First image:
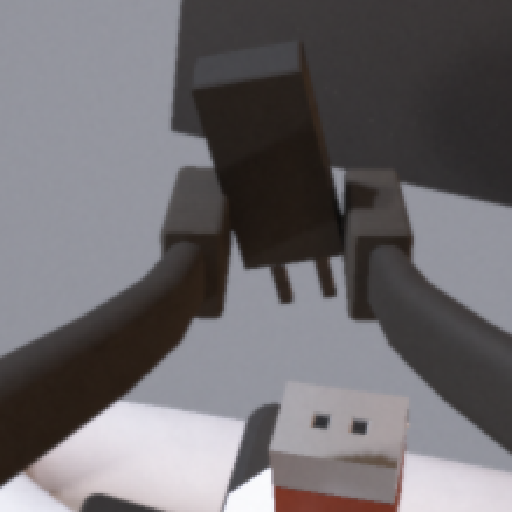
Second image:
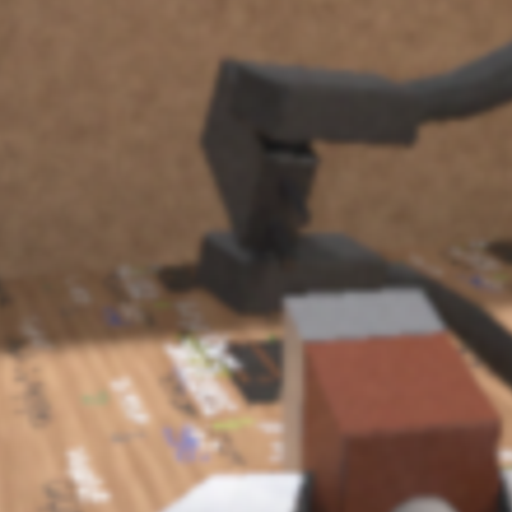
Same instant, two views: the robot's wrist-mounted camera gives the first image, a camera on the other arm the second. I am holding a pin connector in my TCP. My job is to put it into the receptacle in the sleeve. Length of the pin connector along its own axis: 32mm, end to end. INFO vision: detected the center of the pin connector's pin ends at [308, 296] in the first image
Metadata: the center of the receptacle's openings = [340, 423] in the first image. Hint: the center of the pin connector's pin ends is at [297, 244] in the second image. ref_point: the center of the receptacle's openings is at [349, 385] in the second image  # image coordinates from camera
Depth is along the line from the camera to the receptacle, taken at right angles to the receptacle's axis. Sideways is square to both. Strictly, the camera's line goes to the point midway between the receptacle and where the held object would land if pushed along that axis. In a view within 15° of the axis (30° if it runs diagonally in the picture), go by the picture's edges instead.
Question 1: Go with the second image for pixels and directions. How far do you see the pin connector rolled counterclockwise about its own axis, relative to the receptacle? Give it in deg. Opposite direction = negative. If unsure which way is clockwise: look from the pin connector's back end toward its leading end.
11
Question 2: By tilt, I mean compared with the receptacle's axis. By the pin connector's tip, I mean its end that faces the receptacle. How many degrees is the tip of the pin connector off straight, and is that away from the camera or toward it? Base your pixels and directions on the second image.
12°, away from the camera
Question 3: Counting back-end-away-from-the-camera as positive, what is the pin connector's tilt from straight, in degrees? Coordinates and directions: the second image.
-12 degrees
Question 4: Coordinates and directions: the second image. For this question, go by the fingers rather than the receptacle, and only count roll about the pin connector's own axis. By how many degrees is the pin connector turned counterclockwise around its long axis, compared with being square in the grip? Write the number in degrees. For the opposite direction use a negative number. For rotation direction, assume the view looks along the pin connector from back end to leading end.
-1
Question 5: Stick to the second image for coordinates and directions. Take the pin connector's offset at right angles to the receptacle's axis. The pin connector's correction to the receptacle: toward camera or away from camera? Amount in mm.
Away from camera, 3.7 mm.
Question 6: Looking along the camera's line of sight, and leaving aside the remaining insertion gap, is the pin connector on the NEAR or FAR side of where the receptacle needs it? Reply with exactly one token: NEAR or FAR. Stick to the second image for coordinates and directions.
NEAR
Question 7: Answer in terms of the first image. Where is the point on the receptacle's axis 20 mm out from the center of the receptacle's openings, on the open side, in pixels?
[340, 324]
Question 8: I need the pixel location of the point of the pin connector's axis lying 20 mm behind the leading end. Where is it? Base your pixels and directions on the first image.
[271, 158]
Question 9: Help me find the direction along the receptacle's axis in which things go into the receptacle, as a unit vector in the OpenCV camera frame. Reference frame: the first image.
[0.04, 0.76, 0.65]
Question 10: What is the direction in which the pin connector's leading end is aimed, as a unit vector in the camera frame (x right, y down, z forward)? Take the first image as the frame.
[0.21, 0.81, 0.55]
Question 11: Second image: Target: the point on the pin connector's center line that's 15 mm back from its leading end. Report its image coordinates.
[264, 171]
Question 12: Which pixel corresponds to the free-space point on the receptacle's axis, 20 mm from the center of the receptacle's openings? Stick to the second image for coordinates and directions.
[307, 295]
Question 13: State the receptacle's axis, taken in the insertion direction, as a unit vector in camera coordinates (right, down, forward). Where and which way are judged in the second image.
[0.25, 0.20, -0.95]
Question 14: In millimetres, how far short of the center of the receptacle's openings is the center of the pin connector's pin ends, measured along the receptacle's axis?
23.8 mm
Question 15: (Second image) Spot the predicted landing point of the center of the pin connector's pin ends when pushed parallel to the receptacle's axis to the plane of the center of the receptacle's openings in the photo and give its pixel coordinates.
[345, 343]
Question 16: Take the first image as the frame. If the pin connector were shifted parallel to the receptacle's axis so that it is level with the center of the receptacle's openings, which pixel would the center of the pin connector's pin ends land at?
[311, 416]
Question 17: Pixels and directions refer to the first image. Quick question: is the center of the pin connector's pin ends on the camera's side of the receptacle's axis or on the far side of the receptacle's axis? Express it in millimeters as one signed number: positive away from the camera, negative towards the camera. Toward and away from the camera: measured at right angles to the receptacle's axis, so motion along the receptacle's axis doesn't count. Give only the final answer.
1.2
